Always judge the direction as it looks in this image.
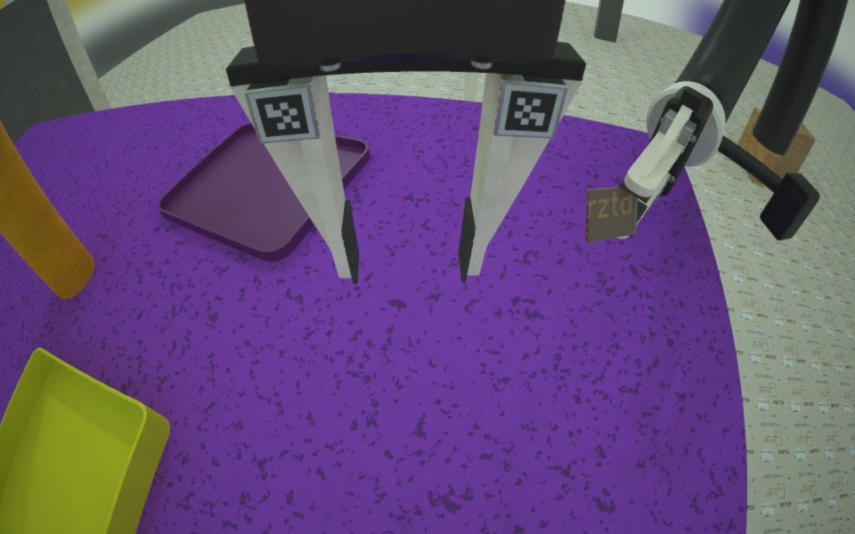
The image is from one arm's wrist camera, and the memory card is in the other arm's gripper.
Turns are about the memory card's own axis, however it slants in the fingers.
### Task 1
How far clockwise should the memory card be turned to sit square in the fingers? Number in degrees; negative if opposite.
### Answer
31

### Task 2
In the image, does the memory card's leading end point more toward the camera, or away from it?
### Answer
toward

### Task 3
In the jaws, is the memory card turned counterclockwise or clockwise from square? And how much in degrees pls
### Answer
counterclockwise, 31°
